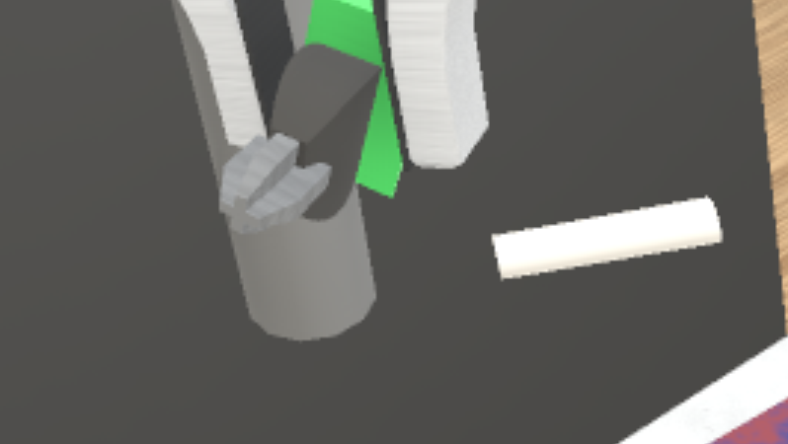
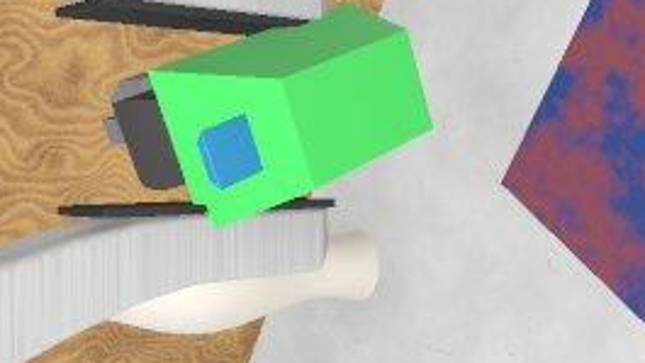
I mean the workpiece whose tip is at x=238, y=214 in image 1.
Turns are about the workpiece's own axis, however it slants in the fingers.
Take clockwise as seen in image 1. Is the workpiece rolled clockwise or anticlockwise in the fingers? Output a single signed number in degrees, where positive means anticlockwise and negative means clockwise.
-21
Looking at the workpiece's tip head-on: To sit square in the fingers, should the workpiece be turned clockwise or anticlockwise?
Anticlockwise
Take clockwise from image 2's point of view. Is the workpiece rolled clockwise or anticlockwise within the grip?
Anticlockwise
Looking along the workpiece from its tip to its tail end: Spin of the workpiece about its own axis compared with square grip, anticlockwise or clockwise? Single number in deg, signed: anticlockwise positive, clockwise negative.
-21
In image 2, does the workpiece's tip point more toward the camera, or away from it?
Away
